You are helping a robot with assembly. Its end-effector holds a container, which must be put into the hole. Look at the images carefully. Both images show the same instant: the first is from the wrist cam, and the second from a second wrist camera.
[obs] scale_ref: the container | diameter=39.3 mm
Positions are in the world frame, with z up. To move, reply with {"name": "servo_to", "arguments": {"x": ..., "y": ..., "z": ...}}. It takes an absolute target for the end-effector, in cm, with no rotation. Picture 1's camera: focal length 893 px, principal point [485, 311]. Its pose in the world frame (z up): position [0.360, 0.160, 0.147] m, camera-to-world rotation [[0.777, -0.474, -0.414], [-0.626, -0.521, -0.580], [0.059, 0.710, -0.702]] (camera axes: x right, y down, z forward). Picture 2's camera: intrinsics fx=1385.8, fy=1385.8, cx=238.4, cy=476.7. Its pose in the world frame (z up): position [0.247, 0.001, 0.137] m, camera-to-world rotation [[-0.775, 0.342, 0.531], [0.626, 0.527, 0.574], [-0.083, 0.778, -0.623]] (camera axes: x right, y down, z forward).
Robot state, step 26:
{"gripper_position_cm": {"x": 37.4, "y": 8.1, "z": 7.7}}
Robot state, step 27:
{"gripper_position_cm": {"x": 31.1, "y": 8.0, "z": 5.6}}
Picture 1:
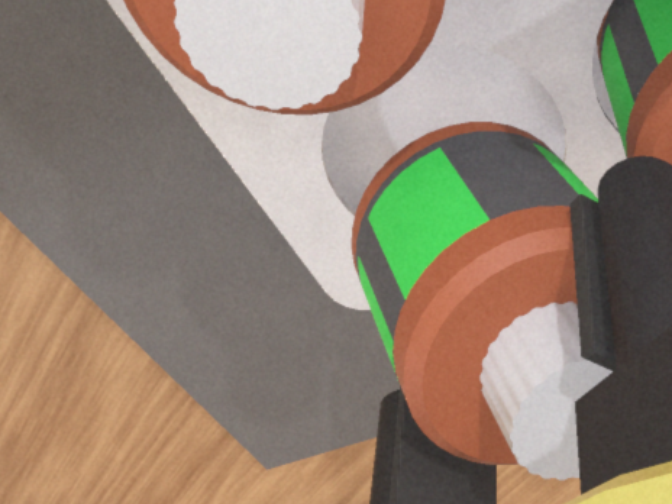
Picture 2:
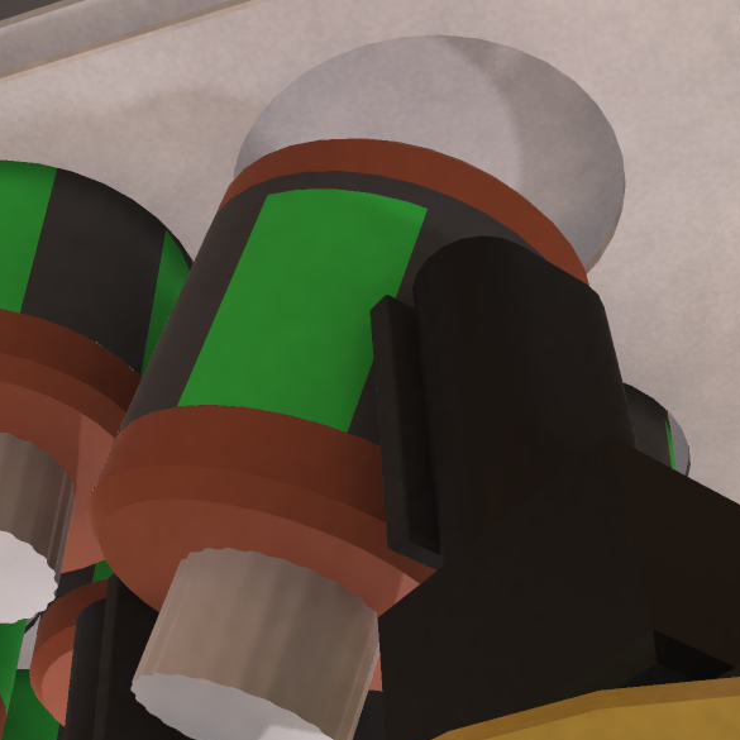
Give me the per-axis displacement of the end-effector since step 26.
{"x": -6.3, "y": -0.1, "z": -2.1}

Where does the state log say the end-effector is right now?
{"x": 31.1, "y": 8.0, "z": 5.6}

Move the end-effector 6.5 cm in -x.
{"name": "servo_to", "arguments": {"x": 24.6, "y": 8.0, "z": 5.6}}
